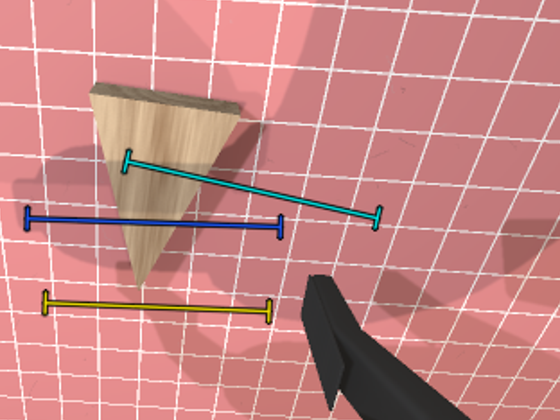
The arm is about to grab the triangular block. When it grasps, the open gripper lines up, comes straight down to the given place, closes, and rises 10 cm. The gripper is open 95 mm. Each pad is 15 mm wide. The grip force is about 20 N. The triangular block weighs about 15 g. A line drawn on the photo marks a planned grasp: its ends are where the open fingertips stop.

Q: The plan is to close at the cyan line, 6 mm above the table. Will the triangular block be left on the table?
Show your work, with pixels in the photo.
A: Open fingertips: (126, 161) and (377, 218)
Way in: a finger hits the triangular block at (120, 187).
Answer: Yes
